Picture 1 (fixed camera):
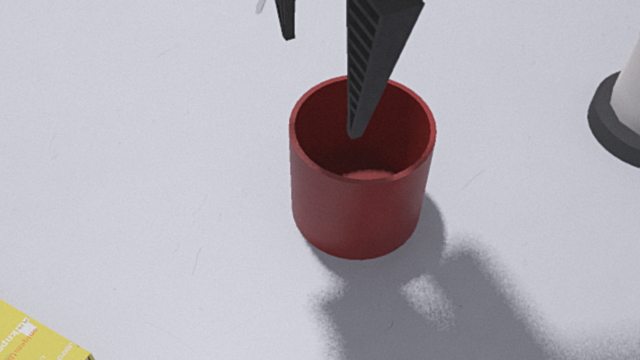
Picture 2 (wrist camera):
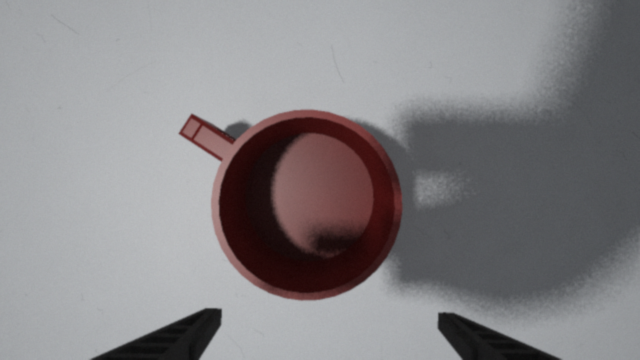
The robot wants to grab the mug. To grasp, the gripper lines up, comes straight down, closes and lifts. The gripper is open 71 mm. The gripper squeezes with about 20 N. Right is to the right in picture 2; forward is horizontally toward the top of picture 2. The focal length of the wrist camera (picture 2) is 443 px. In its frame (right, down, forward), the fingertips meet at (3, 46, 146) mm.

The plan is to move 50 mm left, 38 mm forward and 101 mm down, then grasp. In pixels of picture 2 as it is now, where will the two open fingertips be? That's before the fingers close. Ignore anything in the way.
(170, 190) and (298, 193)

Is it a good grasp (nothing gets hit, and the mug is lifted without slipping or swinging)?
Yes
